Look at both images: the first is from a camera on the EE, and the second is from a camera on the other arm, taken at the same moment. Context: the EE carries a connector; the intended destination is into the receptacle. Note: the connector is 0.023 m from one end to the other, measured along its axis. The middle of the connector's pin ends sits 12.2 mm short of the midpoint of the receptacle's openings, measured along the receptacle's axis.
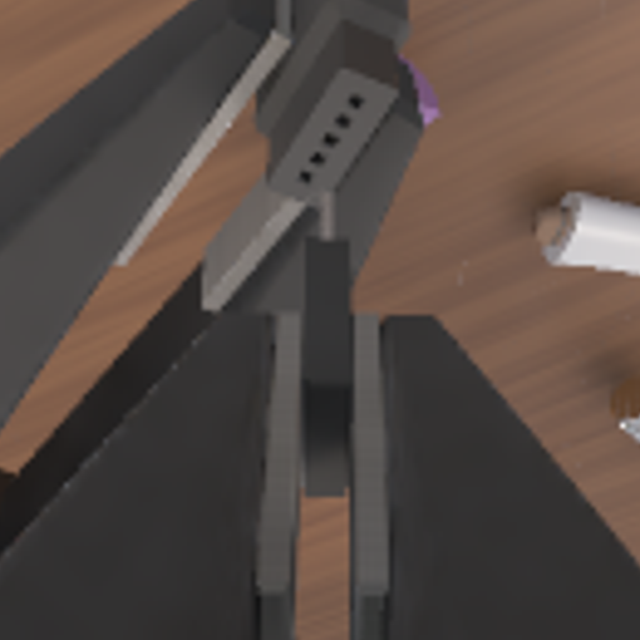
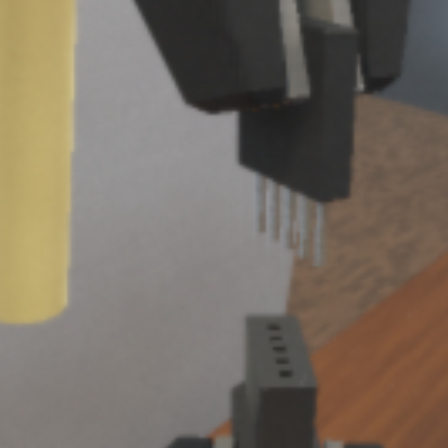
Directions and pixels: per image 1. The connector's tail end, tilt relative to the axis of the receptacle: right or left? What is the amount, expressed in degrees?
Right, 0.3 degrees

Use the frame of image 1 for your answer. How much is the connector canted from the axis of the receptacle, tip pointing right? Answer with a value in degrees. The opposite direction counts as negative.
-0.3

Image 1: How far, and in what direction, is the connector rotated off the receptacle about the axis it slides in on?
26.9 degrees counterclockwise

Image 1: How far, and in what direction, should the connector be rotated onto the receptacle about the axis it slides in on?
26.9 degrees clockwise

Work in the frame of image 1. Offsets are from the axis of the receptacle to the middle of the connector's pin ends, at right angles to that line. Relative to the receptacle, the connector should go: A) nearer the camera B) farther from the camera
A

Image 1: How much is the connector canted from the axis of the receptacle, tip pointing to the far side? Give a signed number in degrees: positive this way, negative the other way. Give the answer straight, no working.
+0.6

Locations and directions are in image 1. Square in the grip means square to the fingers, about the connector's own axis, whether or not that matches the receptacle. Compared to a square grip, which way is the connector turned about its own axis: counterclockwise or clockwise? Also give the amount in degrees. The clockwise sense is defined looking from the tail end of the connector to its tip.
0.0 degrees

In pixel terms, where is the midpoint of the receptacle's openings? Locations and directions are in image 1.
[330, 141]

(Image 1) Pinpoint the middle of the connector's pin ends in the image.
[327, 240]

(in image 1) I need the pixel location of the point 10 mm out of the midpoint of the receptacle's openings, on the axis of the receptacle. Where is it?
[330, 211]

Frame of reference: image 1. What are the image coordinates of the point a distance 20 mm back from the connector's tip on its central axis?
[327, 414]

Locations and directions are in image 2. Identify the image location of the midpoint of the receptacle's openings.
[279, 348]

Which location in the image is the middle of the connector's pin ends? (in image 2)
[289, 247]

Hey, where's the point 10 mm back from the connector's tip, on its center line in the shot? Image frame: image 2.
[292, 151]

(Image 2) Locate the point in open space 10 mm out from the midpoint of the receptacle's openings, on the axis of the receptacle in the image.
[282, 262]

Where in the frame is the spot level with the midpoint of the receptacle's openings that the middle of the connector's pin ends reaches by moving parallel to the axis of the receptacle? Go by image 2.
[284, 355]

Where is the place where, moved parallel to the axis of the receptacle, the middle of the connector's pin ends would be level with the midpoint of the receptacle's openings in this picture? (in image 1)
[327, 152]

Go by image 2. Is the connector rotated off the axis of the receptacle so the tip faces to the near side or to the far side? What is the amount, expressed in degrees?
Near side, 0.7 degrees

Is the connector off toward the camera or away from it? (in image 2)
toward

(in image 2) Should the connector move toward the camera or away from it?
away
